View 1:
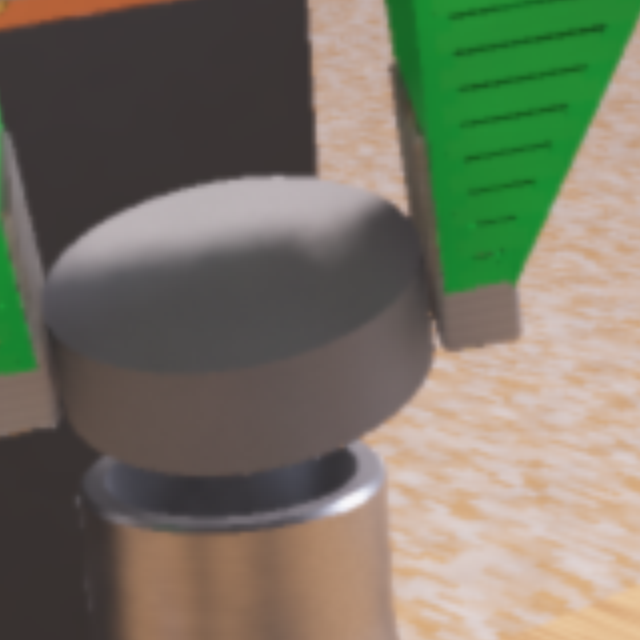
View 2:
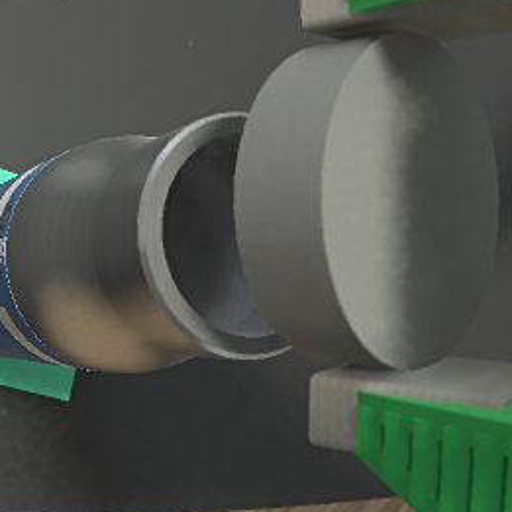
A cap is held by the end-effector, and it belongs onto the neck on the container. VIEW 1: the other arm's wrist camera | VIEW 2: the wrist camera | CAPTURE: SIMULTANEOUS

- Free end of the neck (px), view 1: [232, 471]
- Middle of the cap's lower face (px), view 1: [249, 369]
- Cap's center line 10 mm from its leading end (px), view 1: [234, 286]
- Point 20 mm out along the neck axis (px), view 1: [219, 291]
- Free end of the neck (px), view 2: [253, 233]
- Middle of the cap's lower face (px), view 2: [341, 202]
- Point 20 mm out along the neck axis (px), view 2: [350, 217]
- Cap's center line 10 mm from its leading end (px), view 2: [409, 200]
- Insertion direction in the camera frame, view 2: [-0.43, 0.15, 0.89]
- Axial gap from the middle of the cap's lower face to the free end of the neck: 12.8 mm
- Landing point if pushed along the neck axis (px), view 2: [281, 214]
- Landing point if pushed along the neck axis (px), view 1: [257, 484]
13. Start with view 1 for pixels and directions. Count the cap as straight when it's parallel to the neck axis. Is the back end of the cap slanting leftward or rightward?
It slants leftward.
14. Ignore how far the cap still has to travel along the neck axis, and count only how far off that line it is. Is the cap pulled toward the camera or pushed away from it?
pulled
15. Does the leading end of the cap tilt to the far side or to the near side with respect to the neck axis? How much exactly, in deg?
14.0° to the far side
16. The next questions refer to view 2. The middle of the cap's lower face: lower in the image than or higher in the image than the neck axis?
Higher
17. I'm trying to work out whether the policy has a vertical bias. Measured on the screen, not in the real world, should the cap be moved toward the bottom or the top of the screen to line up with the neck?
Bottom
